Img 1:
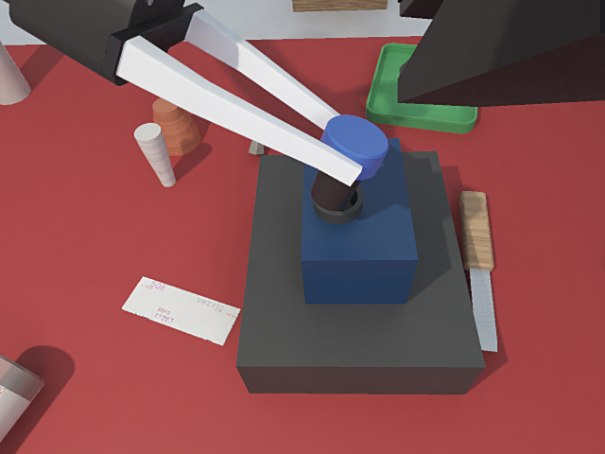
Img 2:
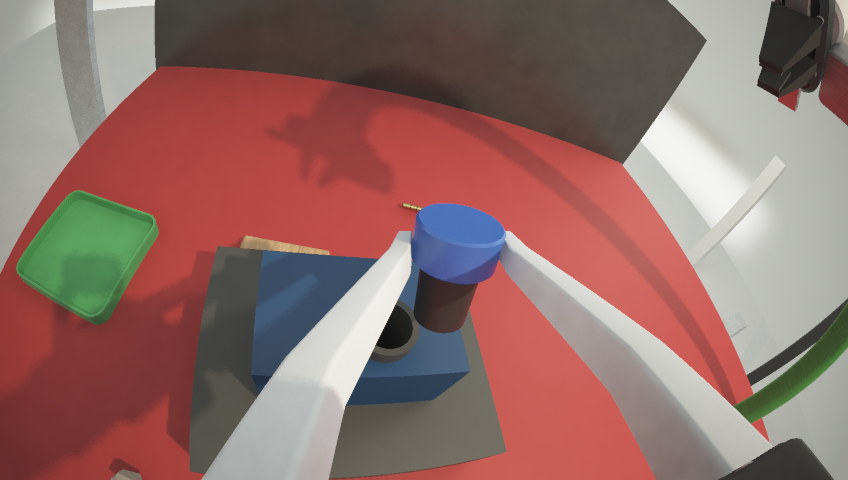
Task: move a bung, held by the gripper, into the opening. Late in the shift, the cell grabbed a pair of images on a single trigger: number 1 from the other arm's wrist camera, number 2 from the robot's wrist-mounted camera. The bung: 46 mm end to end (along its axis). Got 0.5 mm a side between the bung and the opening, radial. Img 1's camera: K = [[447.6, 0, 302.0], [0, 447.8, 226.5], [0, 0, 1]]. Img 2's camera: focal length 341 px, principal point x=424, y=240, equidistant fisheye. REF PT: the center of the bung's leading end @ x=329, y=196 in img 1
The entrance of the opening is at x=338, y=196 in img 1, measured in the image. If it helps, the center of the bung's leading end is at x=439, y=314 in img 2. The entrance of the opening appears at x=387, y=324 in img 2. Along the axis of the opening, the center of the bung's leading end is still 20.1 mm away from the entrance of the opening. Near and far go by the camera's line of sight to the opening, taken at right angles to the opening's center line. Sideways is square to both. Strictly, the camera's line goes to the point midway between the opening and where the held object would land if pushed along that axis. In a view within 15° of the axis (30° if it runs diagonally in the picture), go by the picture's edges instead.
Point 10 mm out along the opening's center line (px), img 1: x=338, y=185
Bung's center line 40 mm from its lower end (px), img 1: x=354, y=143
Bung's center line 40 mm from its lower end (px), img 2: x=459, y=235
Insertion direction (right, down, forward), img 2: [-0.32, 0.64, 0.70]
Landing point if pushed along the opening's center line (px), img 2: x=424, y=334
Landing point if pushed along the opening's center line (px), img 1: x=329, y=218

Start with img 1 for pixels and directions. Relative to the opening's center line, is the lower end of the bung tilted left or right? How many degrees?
Left, 19°

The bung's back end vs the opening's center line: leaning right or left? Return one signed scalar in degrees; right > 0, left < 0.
19

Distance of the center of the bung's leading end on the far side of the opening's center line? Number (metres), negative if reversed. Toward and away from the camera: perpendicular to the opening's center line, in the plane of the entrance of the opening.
-0.0180

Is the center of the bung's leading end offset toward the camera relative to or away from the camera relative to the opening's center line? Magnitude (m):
Toward, 0.0180 m

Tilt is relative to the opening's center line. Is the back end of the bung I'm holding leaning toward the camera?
No.

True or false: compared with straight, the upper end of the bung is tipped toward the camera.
False

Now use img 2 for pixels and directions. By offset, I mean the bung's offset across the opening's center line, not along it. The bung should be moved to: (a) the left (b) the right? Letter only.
a

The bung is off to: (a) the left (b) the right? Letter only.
b
